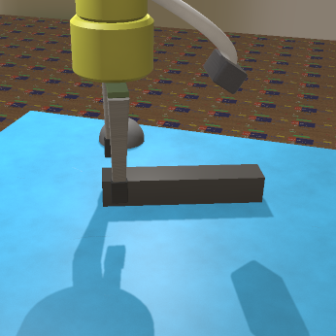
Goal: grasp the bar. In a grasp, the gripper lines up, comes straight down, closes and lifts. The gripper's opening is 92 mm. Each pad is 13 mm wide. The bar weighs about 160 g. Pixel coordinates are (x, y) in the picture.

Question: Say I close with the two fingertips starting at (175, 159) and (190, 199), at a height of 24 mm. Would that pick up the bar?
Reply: Yes.
